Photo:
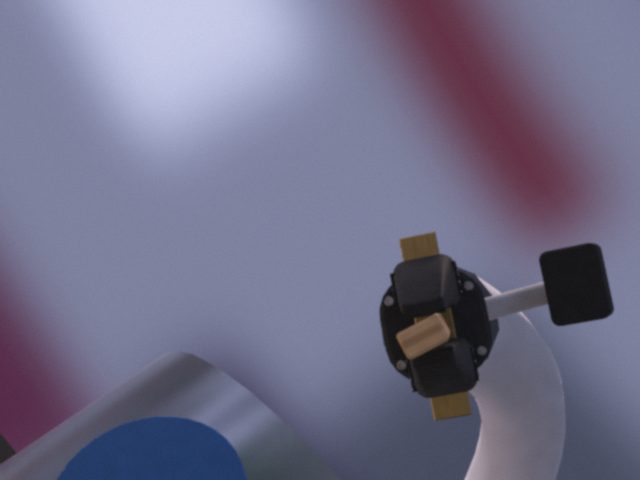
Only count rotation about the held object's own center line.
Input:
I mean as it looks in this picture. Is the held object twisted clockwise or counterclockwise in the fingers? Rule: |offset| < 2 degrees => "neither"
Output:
Counterclockwise

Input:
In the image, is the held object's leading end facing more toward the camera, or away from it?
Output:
Toward
